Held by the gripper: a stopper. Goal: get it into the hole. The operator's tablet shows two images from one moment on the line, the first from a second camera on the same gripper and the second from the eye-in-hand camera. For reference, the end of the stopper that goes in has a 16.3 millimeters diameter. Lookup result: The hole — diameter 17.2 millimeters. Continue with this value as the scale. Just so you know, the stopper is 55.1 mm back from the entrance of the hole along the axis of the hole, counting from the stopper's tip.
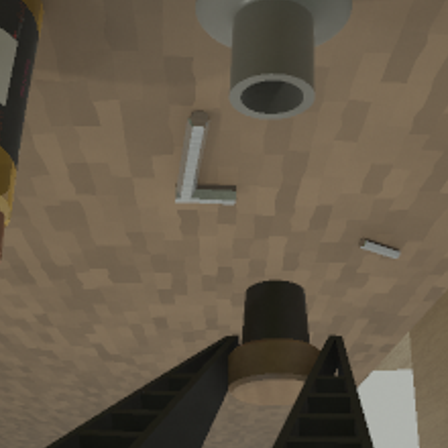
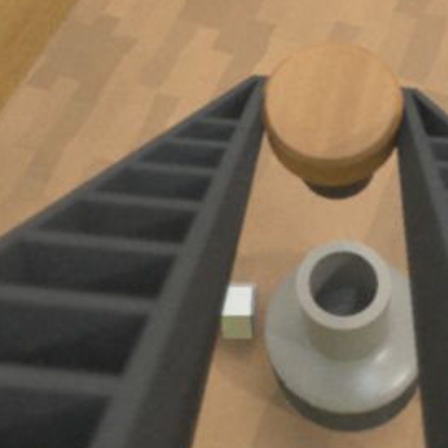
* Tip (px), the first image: (275, 293)
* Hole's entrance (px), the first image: (272, 97)
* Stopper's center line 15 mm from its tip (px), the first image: (275, 350)
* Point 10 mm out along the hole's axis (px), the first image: (271, 129)
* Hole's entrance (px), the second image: (343, 283)
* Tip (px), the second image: (337, 163)
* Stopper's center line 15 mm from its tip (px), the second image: (333, 128)
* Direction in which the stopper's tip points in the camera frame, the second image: [0.11, 0.45, 0.89]
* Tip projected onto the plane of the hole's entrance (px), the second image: (343, 278)
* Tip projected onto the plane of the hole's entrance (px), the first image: (273, 100)

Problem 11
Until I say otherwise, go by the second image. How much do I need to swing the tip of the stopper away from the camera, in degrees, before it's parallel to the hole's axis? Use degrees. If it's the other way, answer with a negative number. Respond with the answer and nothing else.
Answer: -7

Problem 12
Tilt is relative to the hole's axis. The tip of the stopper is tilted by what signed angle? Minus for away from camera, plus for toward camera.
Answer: -7°

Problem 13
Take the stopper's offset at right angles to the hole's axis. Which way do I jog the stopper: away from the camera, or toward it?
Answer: toward
